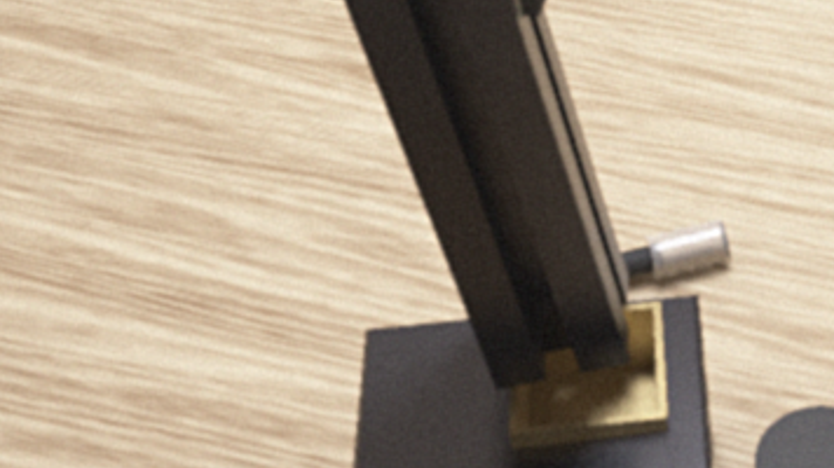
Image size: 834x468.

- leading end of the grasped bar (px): [563, 329]
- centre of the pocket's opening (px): [587, 365]
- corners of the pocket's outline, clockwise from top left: [517, 321], [653, 307], [659, 412], [516, 428]
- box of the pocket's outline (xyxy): [516, 307, 659, 428]
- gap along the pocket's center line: 3.5 mm
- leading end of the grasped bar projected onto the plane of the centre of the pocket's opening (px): [565, 339]
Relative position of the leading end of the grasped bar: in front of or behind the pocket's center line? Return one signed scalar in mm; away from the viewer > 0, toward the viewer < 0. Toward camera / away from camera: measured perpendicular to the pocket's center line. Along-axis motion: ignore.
9.0
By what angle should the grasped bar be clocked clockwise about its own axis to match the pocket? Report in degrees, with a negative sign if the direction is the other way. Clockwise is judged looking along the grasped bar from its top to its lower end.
0
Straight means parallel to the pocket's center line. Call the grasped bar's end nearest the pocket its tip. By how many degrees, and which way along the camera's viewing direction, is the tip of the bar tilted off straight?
6° toward the camera
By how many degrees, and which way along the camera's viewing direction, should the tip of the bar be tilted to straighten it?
6° away from the camera
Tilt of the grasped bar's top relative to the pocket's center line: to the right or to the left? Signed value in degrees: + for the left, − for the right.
7
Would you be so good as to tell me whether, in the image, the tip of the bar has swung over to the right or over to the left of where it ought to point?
It has swung 7° over to the right.
